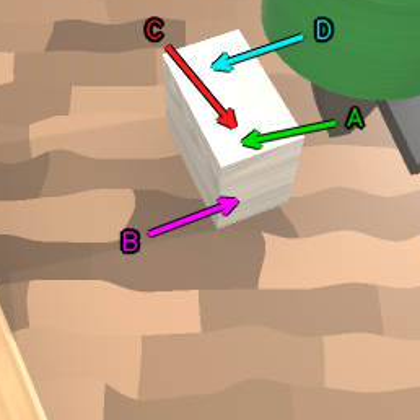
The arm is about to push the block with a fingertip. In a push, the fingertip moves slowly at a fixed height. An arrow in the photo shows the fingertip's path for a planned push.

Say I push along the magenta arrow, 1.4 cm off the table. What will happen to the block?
It slides, and turns counterclockwise by about 30° (seen from above).
